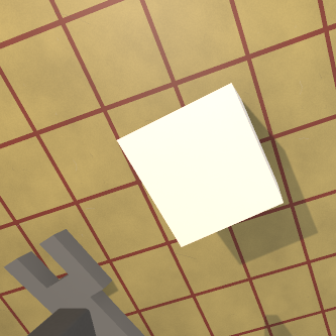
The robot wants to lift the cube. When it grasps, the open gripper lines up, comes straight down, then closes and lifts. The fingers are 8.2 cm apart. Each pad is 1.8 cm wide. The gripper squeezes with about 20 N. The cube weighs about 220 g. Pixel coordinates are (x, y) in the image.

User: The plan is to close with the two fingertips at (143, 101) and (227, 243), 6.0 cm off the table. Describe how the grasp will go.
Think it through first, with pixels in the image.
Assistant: Way in: clear.
The fingers overlap it by 0.3 cm from their tips.
Width at the pads: 6.2 cm
Once gripped, the pads press on it head-on.
Weight: about 220 g
Center of mass: (214, 166), 0.9 cm horizontally from the middle of where it's gripped
The pads can hold that.
Answer: It's held firmly, and lifts cleanly.
